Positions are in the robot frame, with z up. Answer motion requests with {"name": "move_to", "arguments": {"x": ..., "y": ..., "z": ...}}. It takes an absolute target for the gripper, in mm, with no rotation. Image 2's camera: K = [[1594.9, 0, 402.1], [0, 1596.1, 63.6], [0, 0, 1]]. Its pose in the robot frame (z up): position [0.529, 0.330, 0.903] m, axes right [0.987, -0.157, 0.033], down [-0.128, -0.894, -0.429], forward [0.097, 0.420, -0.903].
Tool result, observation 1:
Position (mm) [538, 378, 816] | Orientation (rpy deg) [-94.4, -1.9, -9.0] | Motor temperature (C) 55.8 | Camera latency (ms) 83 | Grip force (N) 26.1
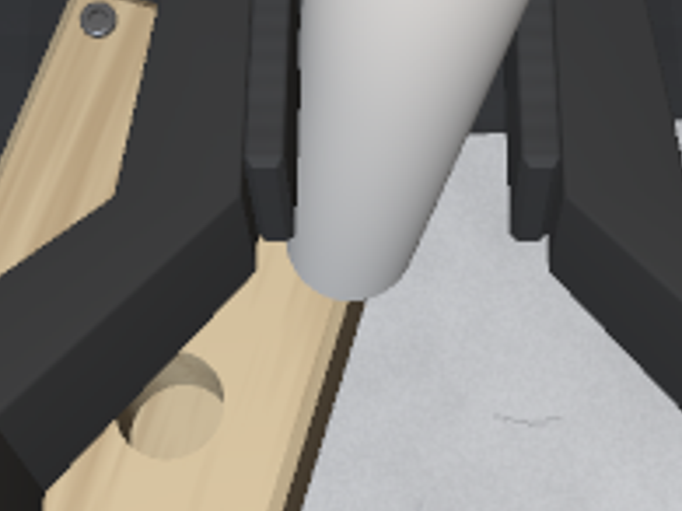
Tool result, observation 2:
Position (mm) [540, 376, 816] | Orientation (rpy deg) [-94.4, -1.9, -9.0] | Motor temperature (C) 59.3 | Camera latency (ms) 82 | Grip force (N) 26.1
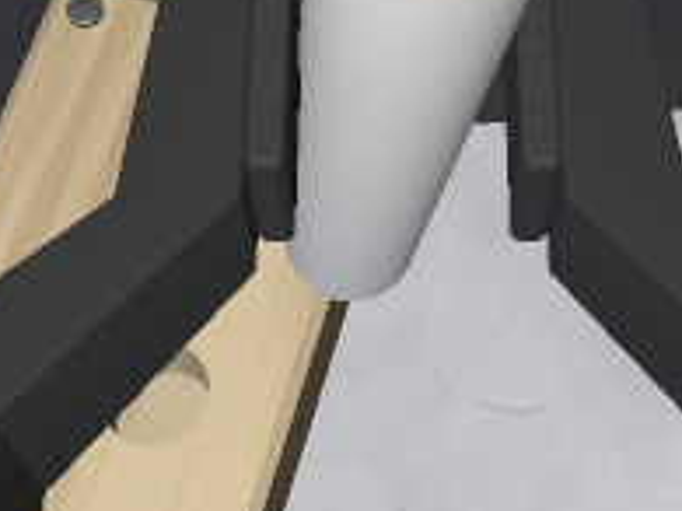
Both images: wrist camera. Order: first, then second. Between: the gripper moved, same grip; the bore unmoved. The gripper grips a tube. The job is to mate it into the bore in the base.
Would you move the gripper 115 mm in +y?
{"name": "move_to", "arguments": {"x": 540, "y": 491, "z": 816}}
